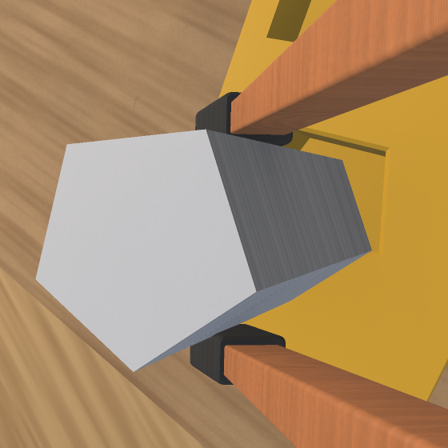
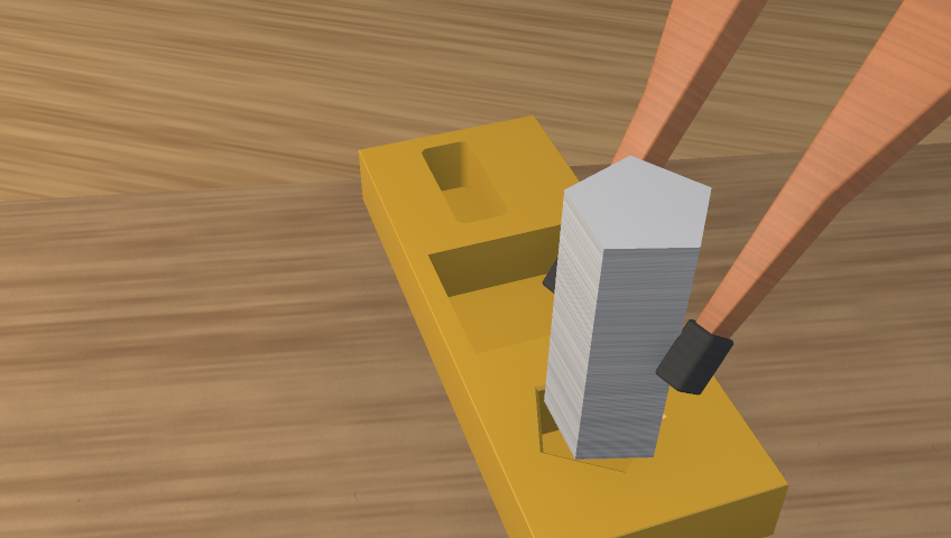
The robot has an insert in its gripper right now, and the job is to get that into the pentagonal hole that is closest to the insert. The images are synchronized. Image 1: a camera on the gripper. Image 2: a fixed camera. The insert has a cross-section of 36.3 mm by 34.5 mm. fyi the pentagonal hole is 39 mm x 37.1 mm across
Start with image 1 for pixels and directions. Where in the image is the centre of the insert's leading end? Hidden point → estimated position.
[291, 225]
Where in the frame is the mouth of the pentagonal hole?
[309, 202]
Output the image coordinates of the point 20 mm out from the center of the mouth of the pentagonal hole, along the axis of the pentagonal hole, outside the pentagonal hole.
[287, 198]
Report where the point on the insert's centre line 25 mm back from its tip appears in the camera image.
[258, 229]
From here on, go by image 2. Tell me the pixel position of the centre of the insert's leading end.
[607, 415]
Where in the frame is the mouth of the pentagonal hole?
[595, 417]
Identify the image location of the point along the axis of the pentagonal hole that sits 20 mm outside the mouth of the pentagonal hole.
[600, 373]
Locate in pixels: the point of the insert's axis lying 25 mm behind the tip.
[616, 359]
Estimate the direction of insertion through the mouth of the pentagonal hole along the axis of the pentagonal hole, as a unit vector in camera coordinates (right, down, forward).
[0.00, 0.74, 0.67]
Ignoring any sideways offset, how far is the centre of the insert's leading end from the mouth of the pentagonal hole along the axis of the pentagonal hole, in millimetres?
8.4 mm
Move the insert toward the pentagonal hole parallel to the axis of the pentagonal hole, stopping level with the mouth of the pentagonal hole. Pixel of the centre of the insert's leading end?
[605, 433]
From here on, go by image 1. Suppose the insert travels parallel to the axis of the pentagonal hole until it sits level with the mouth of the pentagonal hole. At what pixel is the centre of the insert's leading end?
[300, 226]
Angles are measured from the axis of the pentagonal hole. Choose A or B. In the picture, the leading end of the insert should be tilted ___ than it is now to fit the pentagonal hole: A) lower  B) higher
A
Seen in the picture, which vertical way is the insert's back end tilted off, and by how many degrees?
Down, 2°
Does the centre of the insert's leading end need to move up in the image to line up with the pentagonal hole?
Yes
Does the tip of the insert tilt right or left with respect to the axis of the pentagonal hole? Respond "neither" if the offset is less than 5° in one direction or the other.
neither
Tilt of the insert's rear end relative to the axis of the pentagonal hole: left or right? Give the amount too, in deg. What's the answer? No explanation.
Left, 1°
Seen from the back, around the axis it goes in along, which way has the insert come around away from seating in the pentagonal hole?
Counterclockwise
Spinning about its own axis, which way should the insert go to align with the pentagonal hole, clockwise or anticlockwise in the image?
It should go clockwise.
